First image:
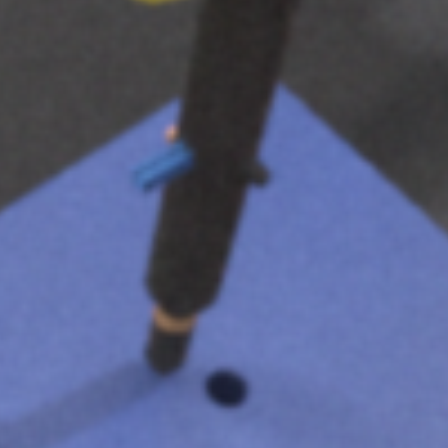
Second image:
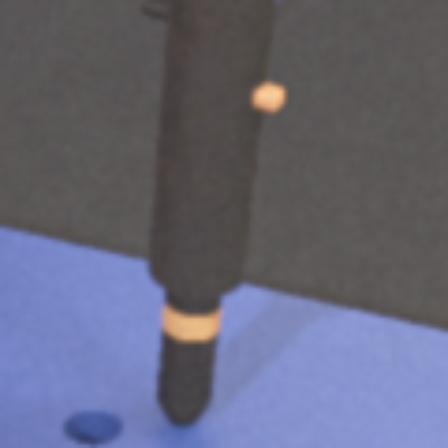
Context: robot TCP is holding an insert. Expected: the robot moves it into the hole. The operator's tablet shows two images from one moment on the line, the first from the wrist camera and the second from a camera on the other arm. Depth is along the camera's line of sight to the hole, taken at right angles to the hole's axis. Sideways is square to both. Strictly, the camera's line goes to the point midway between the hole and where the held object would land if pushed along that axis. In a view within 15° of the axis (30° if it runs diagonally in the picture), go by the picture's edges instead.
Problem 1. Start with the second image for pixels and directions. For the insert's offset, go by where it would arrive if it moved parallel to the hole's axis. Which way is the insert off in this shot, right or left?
It's off to the right.
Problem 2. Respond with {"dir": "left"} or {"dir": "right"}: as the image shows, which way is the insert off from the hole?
{"dir": "right"}
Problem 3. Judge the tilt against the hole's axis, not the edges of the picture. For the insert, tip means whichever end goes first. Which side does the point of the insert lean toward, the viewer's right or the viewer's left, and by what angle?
The viewer's left, 4.5°
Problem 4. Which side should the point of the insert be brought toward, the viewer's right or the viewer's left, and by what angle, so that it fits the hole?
The viewer's right, 4.5°
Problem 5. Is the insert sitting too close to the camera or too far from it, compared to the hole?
Too far
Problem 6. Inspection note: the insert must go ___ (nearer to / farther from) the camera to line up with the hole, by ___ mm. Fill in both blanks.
Nearer to, 0.7 mm
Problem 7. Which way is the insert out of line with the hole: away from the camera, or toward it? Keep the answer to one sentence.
It is out of line away from the camera.
